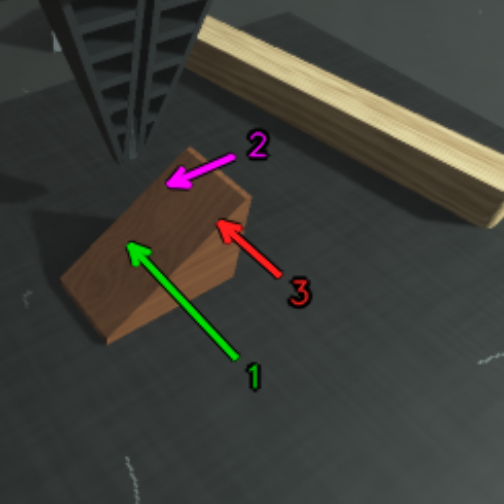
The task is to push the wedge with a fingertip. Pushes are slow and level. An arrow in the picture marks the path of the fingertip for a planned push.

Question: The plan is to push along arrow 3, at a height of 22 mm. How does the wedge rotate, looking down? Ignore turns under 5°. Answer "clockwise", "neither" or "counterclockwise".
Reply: counterclockwise
